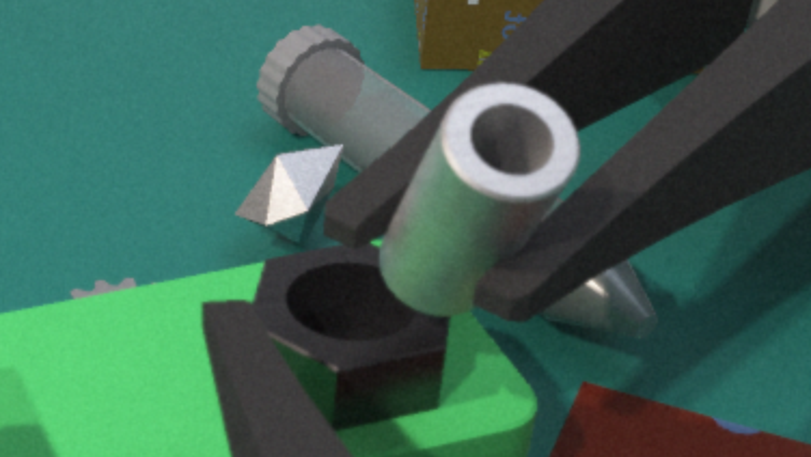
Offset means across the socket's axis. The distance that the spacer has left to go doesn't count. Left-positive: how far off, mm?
-11.4 mm

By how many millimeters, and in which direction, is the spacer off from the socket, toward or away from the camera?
6.5 mm toward the camera

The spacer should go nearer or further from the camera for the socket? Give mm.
Further, 6.5 mm.

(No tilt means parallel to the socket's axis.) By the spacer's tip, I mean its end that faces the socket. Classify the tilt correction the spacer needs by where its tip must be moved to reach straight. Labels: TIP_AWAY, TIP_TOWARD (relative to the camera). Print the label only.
TIP_TOWARD

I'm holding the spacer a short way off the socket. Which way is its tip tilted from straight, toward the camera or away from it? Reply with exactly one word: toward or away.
away

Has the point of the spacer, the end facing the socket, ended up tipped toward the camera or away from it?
Away from it

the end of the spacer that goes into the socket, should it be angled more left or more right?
right

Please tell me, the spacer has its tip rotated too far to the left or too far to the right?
Too far to the left.
